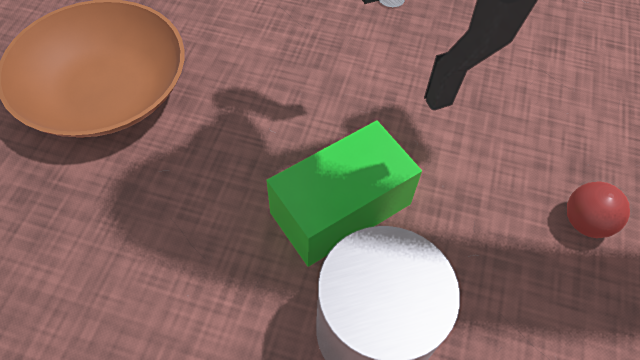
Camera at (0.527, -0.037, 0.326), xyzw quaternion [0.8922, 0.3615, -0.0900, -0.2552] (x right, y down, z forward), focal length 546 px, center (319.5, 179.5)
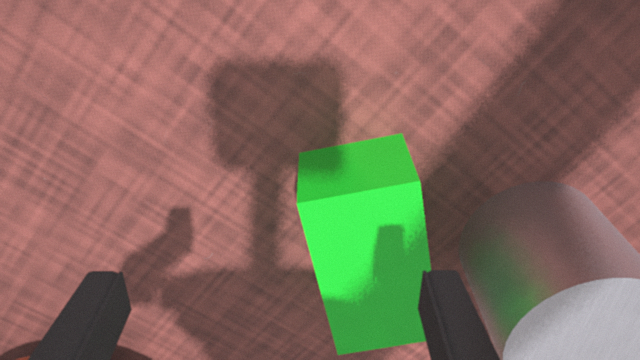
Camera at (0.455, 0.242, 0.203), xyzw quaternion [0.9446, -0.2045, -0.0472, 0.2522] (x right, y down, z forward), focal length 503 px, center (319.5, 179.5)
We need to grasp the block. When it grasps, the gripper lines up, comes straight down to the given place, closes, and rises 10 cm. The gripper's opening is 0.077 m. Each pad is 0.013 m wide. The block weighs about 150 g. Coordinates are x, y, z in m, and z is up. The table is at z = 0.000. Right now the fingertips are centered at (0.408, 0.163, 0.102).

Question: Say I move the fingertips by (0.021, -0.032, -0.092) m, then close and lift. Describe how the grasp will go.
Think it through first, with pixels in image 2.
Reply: Open fingertips: (276, 181) and (449, 181)
Their height above the table: 0.010 m
Way in: clear.
The fingers overlap it by 0.033 m from their tips.
Width at the pads: 0.049 m
Once gripped, the pads press on it about 10° from head-on.
Weight: about 150 g
Center of mass: (369, 246), 0.028 m horizontally from the middle of where it's gripped
The pads can hold that.
Answer: It's held firmly, and lifts cleanly.
